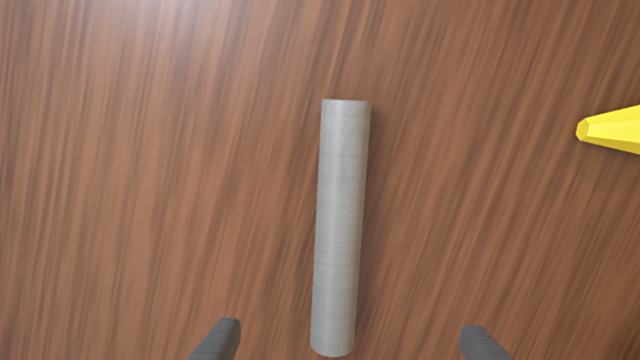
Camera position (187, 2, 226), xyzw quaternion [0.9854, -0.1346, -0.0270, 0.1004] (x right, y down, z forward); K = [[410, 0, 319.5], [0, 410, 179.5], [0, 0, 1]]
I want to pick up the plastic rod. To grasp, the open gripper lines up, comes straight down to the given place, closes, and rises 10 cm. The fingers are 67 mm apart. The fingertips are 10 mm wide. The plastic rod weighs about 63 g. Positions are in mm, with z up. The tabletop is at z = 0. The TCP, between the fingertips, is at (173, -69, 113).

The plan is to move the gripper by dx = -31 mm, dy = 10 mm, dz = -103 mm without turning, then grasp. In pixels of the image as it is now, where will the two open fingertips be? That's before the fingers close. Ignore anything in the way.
(221, 222) and (342, 225)

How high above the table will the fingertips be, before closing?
9 mm

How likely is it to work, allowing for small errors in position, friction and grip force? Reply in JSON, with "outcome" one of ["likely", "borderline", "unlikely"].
{"outcome": "unlikely"}

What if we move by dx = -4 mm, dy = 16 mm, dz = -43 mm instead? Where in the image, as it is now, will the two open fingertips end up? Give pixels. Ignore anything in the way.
(241, 237) and (408, 241)

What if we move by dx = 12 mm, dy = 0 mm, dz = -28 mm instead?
(287, 281) and (468, 286)

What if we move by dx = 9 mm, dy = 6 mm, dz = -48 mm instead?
(281, 248) and (442, 252)

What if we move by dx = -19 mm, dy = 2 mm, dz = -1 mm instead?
(183, 335) and (397, 342)
